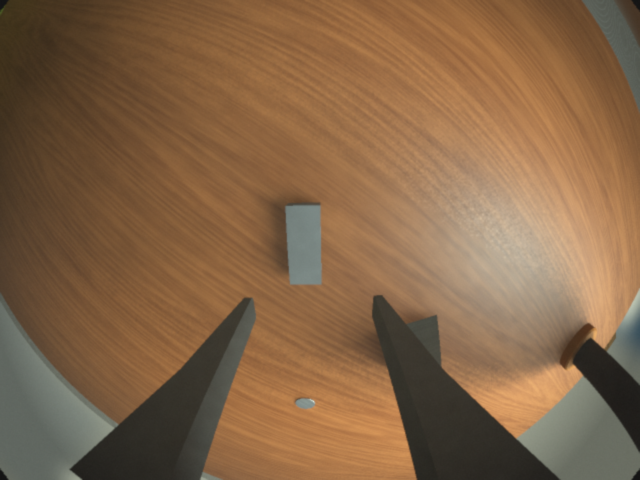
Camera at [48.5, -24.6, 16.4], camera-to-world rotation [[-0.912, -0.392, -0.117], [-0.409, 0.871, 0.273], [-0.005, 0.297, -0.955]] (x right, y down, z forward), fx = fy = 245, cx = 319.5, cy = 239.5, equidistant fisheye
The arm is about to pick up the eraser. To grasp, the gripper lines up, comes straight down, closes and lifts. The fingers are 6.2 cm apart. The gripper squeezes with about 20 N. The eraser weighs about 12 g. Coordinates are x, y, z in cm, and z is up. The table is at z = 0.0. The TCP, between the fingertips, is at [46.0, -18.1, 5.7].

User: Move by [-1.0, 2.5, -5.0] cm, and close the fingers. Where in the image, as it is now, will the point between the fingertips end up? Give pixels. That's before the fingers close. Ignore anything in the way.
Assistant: [313, 301]

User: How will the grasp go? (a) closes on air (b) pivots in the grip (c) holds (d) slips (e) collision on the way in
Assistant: a

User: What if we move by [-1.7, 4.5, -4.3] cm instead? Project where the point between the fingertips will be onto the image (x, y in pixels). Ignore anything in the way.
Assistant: [311, 329]

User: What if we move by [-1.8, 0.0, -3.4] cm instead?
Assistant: [339, 288]

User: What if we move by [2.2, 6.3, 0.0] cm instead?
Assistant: [243, 365]

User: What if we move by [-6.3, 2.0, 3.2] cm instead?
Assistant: [405, 401]

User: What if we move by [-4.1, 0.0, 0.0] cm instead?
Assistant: [380, 330]

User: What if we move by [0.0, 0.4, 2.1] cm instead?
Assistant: [308, 338]

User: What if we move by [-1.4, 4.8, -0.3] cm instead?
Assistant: [303, 367]
